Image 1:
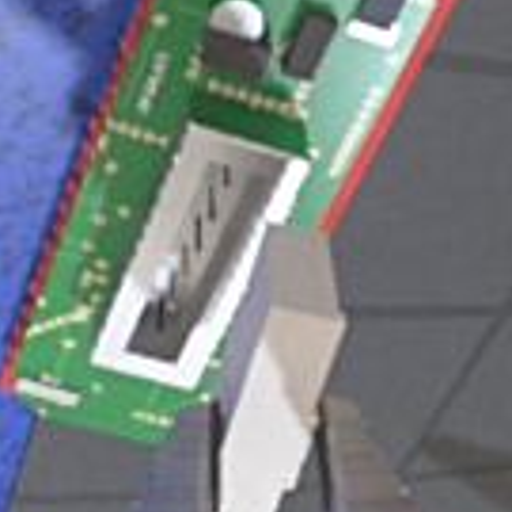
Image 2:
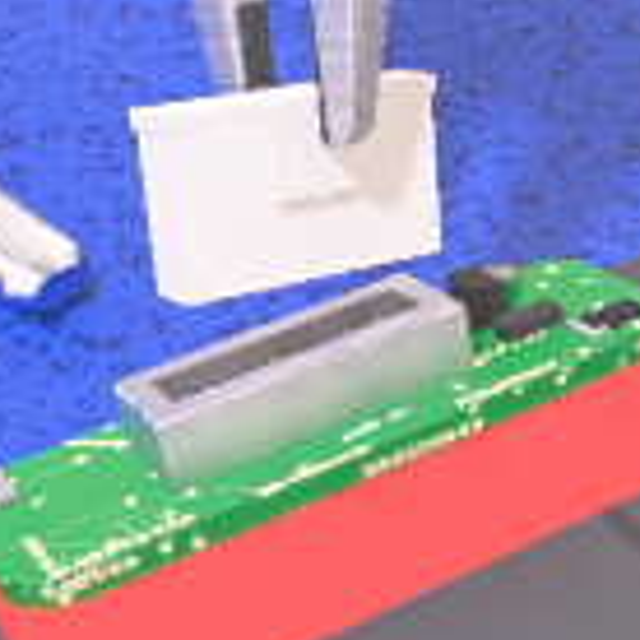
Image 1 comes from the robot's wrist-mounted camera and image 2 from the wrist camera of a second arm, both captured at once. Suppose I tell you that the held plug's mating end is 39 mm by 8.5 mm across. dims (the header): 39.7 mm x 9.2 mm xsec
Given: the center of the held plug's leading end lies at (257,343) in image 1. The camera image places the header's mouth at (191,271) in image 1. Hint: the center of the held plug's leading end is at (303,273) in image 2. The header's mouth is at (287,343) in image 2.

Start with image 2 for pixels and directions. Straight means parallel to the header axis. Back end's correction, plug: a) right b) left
b
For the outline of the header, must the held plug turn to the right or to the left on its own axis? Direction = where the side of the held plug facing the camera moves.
left
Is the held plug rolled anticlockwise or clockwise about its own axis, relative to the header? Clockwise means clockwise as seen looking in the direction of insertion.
anticlockwise
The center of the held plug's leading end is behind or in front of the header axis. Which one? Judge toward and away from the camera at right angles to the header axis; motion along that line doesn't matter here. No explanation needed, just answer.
in front
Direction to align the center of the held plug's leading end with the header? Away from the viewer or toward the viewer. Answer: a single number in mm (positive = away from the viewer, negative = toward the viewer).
8.5
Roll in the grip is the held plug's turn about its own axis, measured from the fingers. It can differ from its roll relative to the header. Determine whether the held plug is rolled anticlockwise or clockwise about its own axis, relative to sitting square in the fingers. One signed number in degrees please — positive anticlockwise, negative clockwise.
-17
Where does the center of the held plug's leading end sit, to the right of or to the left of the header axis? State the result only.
right
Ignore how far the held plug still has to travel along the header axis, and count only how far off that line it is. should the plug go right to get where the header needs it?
no
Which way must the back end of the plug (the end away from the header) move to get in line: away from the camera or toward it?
Toward it
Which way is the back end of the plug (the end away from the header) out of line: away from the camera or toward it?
Away from the camera
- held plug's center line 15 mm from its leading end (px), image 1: (259,405)
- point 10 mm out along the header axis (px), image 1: (191,316)
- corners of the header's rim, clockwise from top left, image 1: (209,160), (270,178), (176,366), (121,352)
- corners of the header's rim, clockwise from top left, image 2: (149,381), (392,288), (422,305), (173,403)
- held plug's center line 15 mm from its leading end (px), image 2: (293,161)
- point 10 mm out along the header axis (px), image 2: (272,278)
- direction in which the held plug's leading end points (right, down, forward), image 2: [0.07, 0.93, 0.37]
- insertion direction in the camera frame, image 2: [0.17, 0.84, 0.51]
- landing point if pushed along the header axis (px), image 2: (323,360)
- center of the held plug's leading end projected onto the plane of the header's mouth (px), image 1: (253,282)
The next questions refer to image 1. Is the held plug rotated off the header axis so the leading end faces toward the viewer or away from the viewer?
away
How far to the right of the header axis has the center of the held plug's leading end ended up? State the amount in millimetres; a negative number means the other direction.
9.2
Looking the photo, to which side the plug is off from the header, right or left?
Right
